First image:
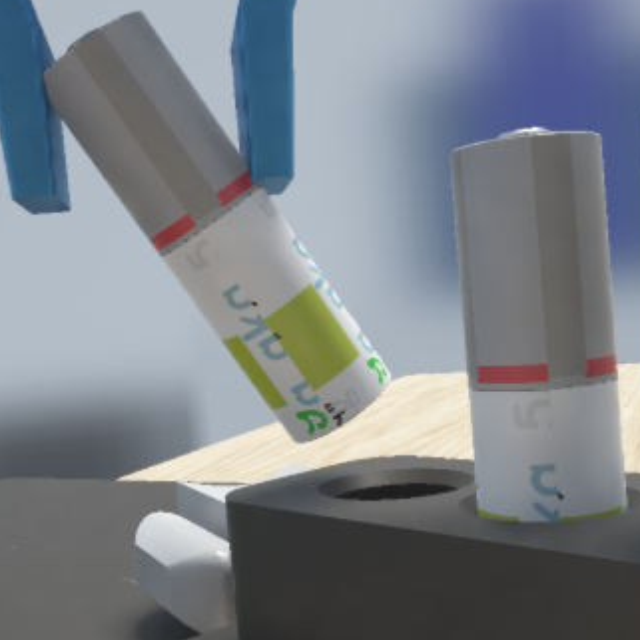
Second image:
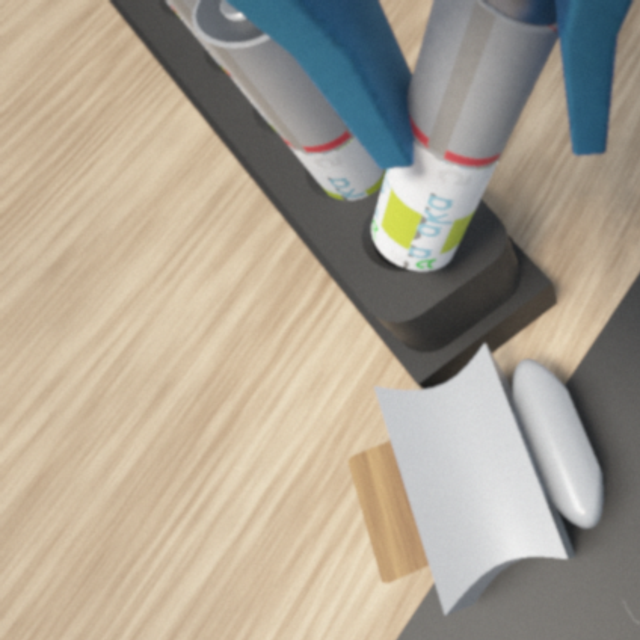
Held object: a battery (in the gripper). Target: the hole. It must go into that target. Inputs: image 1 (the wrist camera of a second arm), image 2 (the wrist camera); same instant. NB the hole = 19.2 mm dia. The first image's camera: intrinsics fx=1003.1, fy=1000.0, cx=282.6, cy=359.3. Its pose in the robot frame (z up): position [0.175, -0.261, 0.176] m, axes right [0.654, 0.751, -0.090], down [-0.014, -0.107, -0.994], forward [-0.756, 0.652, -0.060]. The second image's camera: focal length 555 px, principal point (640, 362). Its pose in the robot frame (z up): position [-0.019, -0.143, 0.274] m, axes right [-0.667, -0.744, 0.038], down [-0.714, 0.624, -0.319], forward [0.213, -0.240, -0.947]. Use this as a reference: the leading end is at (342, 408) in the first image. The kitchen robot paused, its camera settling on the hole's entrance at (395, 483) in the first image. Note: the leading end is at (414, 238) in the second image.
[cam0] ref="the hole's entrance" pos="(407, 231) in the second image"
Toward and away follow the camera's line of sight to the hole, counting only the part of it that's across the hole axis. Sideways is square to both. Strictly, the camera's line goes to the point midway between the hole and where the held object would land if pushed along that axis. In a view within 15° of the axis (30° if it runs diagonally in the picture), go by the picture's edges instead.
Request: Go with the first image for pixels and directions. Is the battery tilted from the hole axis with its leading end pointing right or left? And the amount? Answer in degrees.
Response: 29 deg right
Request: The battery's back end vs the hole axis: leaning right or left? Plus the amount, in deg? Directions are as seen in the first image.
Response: 29 deg left
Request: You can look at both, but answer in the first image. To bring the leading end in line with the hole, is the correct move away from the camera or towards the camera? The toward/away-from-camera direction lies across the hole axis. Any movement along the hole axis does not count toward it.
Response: Towards
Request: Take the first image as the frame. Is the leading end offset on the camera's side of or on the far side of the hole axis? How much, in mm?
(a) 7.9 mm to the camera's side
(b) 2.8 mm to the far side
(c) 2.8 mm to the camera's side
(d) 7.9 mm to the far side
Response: d
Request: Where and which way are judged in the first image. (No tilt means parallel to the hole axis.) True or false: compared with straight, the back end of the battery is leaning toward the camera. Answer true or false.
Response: true
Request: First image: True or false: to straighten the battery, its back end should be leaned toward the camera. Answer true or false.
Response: false
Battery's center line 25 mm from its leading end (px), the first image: (249, 276)
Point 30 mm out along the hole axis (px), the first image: (377, 280)
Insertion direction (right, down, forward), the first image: [0.09, 0.99, 0.06]
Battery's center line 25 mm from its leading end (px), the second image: (441, 165)
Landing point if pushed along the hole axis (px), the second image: (429, 260)
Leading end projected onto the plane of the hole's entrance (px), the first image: (348, 477)
